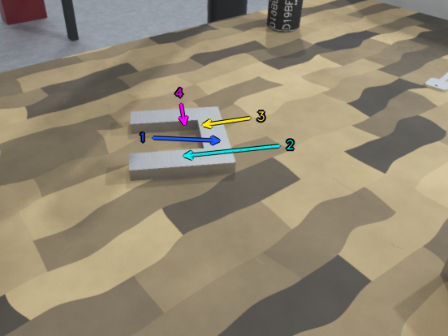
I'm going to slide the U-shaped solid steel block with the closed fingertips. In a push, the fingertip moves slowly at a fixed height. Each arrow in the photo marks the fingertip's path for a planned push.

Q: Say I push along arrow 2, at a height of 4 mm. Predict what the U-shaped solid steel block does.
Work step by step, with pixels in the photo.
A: The push goes from [278, 146] to [185, 155].
In the photo, it goes mostly left.
The center of mass is at [186, 139].
The push's line passes below the center of mass.
Pushing left, below the center of mass, turns it clockwise.
Answer: It slides, and turns clockwise by about 35° (seen from above).
